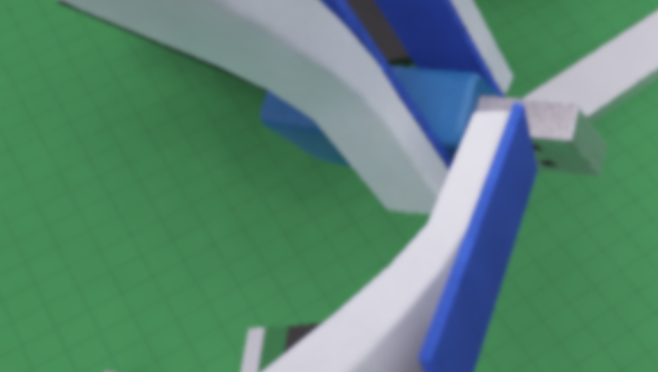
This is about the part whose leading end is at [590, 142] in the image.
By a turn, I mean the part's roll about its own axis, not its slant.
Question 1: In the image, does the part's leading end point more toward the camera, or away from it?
Toward

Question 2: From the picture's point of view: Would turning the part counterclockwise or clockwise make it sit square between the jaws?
Clockwise

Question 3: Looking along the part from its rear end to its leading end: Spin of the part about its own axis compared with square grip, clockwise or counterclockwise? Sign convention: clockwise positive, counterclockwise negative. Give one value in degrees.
+17

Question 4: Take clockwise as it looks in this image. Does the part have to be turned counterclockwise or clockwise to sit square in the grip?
Clockwise
